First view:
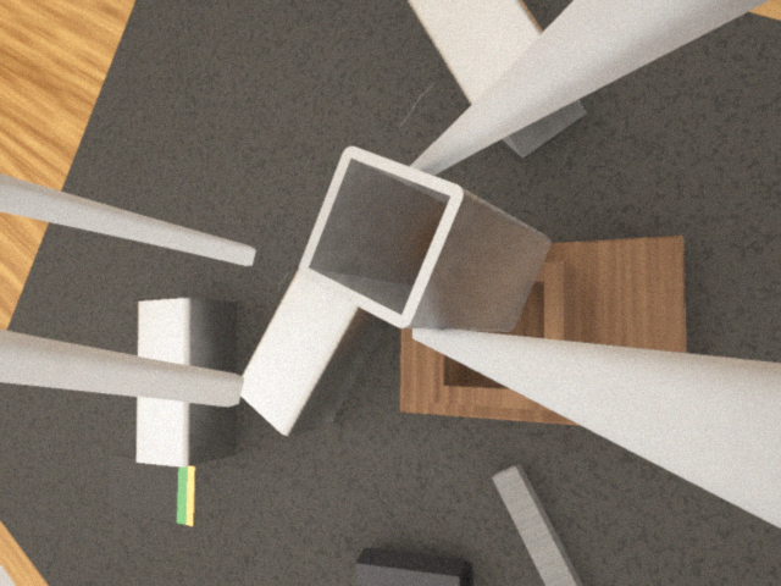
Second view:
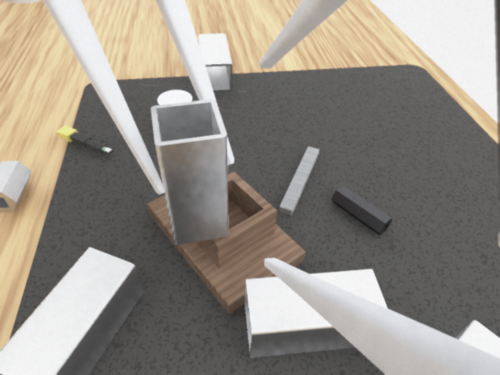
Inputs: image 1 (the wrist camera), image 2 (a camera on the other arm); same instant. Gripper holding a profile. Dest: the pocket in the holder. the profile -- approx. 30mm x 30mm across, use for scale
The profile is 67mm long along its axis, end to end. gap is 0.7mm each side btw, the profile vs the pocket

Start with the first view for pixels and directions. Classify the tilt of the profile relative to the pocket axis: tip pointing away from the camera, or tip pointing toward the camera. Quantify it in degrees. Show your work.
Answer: If it were straight, the profile would be seen about 21° from end-on
It's seen about 21° from end-on
Its tail end leans 21 - 21 = 0°
So: 0°
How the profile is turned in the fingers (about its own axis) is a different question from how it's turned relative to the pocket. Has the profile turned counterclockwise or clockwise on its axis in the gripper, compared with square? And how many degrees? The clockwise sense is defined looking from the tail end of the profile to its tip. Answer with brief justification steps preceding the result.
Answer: Across its tip, its midline runs from (467, 313) to (507, 220)
Square in the fingers, that would run from (487, 317) to (487, 218)
So it's rolled about 25° clockwise
So: 25° clockwise
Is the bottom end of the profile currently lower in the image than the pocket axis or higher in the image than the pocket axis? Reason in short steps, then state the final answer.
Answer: Tip at (487, 267), pocket at (492, 335)
Gap along the axis ≈ 1.9 mm
Pushed straight in, it lands at (489, 268)
Its miss has a component of 65.7 px up in the image
Scale that way ≈ 3.33 px/mm
Offset = 65.7 / 3.33 = 19.7 mm
So: Higher
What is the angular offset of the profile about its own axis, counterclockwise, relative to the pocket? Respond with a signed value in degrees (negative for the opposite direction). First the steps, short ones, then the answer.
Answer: Across its tip, its midline runs from (467, 313) to (507, 220)
Matched to the pocket, that would run from (487, 317) to (487, 218)
So it's rolled about 25° clockwise
So: -25
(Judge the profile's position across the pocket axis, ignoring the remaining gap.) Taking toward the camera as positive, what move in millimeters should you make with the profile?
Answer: 4.2 mm
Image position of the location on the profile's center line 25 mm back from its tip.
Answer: (455, 258)
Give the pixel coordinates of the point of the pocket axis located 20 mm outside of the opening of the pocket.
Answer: (467, 334)
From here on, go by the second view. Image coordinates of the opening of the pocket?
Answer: (226, 205)
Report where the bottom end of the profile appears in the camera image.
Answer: (198, 219)
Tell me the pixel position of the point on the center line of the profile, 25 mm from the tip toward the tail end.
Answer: (194, 188)
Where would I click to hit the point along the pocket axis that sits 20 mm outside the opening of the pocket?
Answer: (225, 181)
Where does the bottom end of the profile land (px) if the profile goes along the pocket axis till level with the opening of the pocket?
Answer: (198, 222)
